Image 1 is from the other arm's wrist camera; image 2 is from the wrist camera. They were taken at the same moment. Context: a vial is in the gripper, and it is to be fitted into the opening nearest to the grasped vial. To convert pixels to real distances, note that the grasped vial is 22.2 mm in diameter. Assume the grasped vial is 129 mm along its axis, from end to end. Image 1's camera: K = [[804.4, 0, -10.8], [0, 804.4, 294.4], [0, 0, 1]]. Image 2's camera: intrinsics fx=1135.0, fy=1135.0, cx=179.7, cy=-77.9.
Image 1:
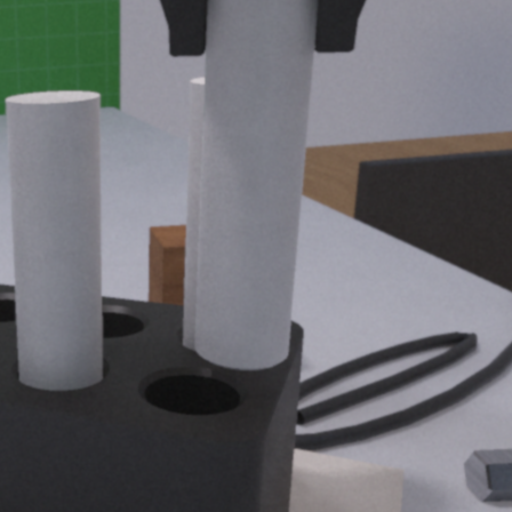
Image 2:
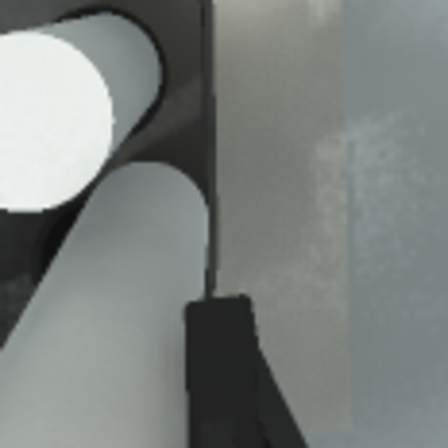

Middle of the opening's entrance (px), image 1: (191, 389)
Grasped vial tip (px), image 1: (240, 351)
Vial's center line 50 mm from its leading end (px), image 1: (252, 151)
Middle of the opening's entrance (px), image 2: (100, 265)
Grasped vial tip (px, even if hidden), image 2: (147, 222)
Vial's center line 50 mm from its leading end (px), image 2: (119, 311)
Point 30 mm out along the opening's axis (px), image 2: (76, 312)
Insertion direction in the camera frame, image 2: [0.06, 0.05, 1.00]
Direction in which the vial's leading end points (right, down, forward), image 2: [0.05, 0.02, 1.00]
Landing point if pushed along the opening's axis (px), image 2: (150, 213)
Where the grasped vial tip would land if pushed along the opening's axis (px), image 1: (239, 379)
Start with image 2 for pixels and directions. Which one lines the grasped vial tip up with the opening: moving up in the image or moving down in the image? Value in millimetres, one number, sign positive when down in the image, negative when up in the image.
9.6
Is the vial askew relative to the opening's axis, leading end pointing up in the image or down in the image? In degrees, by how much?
Up, 1.7 degrees
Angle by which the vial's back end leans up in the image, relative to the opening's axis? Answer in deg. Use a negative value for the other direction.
-1.7
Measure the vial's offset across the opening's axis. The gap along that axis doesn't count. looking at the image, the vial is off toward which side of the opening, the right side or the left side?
the right side
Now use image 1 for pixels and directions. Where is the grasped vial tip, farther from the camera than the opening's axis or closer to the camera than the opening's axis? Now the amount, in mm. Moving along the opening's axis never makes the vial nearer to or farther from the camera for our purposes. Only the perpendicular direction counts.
Farther, 7.3 mm
